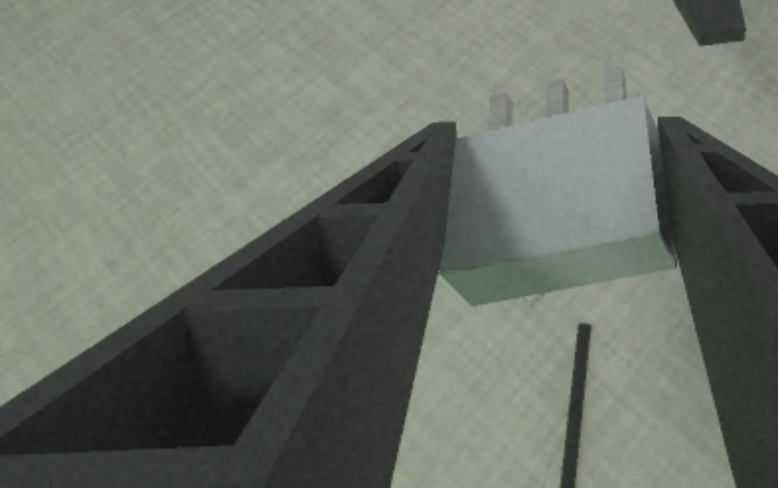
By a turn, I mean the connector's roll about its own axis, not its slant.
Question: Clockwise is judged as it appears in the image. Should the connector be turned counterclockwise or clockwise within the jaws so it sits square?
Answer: clockwise
